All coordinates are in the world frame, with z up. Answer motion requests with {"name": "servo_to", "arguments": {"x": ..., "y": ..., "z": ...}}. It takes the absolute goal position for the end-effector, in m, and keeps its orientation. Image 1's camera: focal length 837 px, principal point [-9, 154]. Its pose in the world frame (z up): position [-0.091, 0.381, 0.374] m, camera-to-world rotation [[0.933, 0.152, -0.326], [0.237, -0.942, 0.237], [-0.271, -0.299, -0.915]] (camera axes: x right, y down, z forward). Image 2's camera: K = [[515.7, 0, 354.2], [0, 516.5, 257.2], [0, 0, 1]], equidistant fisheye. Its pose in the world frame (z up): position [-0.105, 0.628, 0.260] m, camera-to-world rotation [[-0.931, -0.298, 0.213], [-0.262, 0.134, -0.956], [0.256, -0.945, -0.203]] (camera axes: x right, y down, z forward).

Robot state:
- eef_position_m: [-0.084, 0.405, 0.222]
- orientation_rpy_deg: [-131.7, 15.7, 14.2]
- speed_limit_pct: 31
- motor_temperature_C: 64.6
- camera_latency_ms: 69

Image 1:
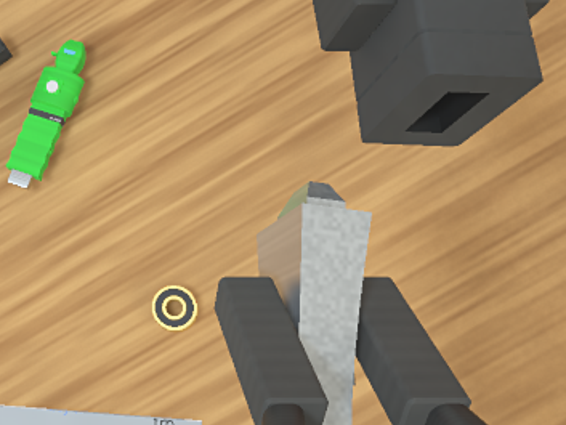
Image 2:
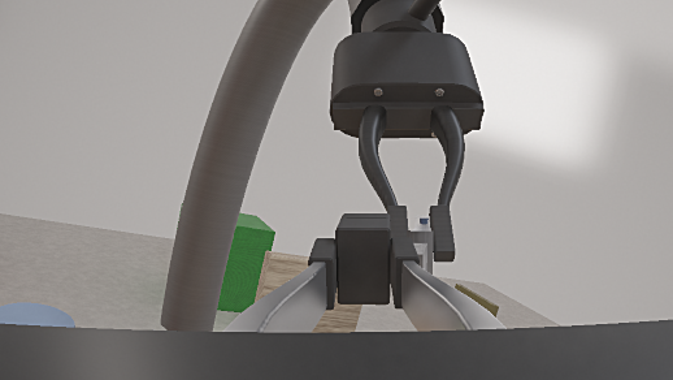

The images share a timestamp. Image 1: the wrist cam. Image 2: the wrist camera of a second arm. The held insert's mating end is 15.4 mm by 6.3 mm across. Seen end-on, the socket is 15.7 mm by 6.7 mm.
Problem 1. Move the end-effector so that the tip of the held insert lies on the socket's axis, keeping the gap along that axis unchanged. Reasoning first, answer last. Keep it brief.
Now at [-0.084, 0.405, 0.222]
Move by [0.022, 0.005, 0.003]
x: -0.084 + 0.022 = -0.062
y: 0.405 + 0.005 = 0.410
z: 0.222 + 0.003 = 0.225
Final answer: {"name": "servo_to", "arguments": {"x": -0.062, "y": 0.410, "z": 0.225}}
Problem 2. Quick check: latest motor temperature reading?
64.6 C
